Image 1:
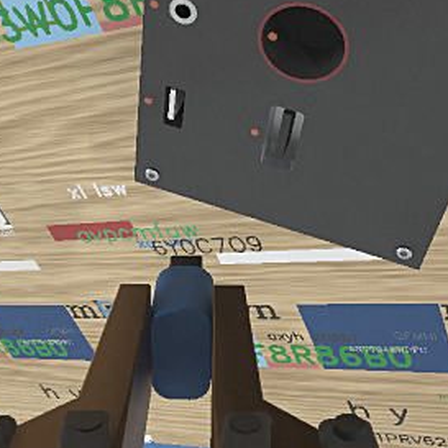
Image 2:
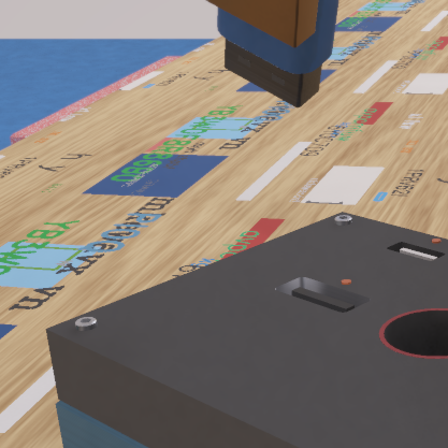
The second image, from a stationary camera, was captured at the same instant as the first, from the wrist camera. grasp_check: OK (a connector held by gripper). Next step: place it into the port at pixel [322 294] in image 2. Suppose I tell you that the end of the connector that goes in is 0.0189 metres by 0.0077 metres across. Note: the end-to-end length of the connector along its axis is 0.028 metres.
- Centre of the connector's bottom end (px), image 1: x=186, y=291
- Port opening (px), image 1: x=281, y=139
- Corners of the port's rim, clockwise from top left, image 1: x=271, y=104, x=304, y=114, x=291, y=172, x=259, y=162
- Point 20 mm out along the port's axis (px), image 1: x=260, y=191
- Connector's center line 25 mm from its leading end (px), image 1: x=181, y=347
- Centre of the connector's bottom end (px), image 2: x=271, y=79
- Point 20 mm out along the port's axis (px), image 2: x=316, y=197
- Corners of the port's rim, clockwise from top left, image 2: x=272, y=289, x=302, y=276, x=373, y=299, x=343, y=313
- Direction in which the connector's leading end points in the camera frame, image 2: [-0.11, 0.61, 0.78]
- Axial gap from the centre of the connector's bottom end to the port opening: 38.3 mm
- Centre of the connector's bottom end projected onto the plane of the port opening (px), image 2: x=284, y=256
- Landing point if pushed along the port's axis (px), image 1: x=233, y=186

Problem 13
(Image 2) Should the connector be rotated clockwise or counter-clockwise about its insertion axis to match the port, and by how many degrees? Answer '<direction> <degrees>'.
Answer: clockwise 10

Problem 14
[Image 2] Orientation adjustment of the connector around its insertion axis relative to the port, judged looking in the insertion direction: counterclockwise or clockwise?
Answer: clockwise

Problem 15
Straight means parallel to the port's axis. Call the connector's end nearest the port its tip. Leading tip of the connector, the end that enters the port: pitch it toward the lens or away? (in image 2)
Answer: Toward the lens

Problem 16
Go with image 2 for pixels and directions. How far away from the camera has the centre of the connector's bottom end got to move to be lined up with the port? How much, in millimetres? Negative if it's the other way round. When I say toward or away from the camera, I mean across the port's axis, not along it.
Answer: -22.0

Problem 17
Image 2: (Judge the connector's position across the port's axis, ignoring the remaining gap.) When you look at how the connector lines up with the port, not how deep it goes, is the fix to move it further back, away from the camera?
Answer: No

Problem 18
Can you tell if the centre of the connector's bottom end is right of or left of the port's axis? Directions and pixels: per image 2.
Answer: Left

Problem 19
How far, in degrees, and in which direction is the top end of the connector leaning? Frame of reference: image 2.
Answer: 7° to the right

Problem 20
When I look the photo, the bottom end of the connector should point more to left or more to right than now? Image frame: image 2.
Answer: right
